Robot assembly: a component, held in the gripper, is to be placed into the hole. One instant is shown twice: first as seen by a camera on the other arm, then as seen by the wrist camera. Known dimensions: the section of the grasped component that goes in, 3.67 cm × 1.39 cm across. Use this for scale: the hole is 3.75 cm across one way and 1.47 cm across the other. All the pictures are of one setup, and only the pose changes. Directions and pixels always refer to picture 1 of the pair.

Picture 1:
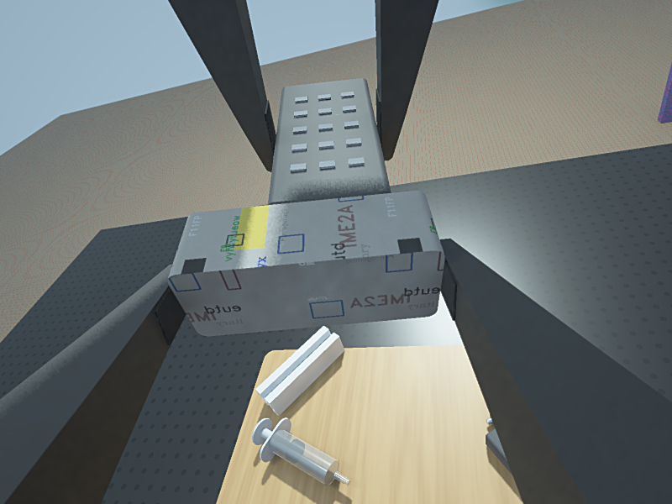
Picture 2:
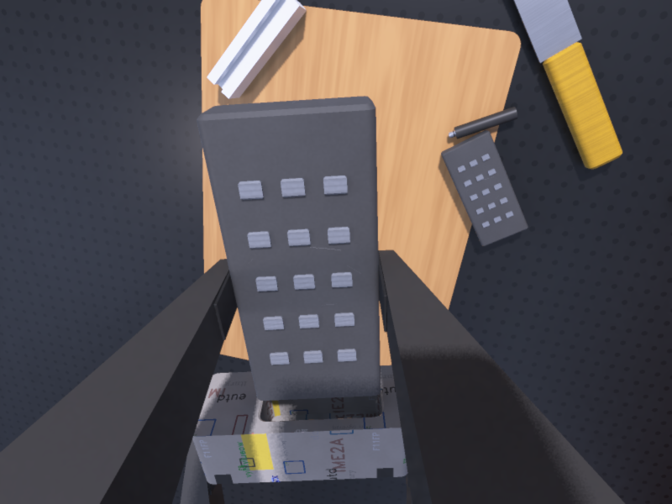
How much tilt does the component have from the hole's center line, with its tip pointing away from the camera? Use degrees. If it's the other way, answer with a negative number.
0.0
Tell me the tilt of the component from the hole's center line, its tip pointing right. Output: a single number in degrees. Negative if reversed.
0.0
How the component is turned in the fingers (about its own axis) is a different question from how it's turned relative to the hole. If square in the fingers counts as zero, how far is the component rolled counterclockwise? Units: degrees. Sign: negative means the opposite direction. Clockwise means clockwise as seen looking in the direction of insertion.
0.0
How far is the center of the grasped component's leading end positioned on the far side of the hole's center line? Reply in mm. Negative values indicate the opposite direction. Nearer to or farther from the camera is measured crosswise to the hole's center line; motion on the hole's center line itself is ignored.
0
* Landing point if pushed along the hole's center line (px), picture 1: [331, 232]

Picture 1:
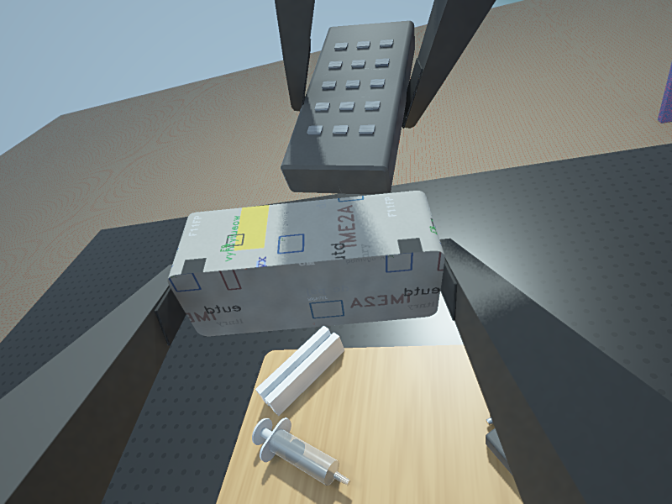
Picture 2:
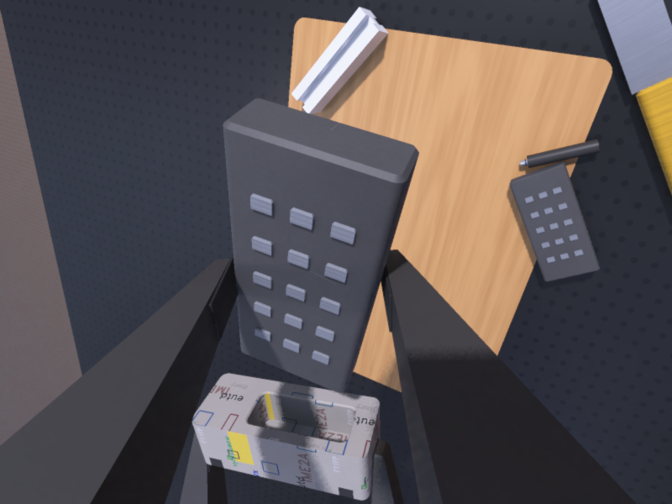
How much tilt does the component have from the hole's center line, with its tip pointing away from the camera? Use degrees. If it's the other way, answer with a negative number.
14.3
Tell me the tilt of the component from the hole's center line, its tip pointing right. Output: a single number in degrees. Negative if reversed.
-13.9
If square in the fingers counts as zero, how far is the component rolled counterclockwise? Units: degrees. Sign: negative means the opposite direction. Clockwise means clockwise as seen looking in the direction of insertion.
-21.9
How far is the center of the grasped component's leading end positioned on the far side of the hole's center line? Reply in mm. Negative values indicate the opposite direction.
1
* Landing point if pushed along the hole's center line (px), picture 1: [338, 235]

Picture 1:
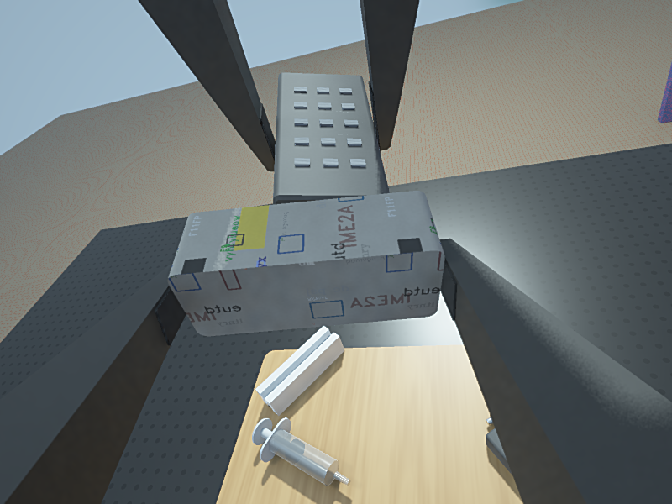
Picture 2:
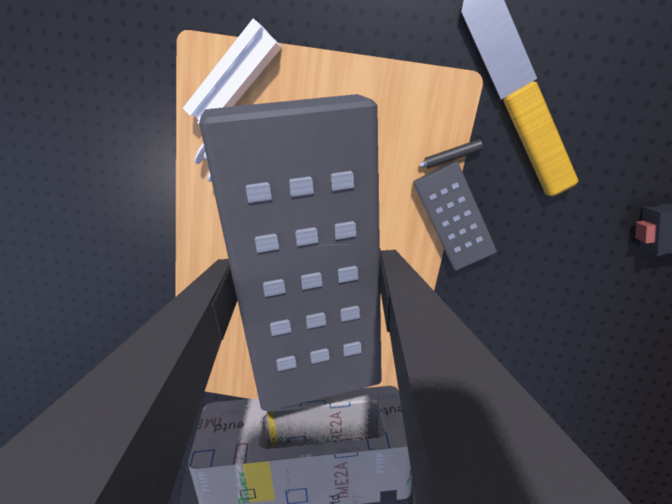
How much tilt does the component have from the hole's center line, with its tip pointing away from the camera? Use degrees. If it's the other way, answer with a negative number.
3.7
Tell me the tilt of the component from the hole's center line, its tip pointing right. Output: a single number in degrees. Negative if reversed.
1.7
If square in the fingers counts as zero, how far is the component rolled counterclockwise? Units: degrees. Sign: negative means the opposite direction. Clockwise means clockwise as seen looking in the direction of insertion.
14.2
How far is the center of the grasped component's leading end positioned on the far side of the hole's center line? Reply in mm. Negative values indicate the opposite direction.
4
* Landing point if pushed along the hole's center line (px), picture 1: [333, 241]

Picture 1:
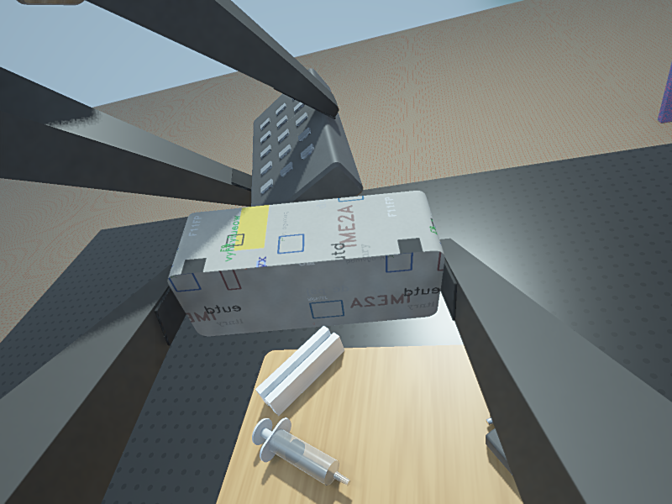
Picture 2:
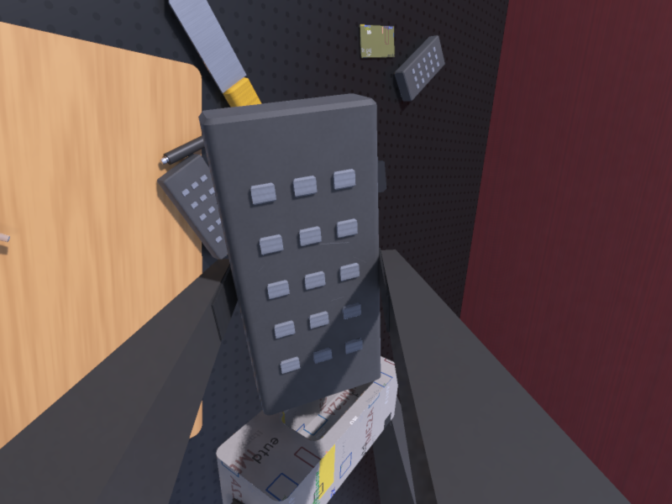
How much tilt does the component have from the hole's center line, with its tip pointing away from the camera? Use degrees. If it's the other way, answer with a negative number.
-3.2
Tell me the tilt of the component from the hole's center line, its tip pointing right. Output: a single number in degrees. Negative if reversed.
5.5
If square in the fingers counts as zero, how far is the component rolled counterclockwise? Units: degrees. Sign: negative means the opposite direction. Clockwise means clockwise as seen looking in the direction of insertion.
20.8
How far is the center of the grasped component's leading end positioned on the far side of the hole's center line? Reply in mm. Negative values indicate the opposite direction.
1
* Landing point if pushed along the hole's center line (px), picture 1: [305, 235]
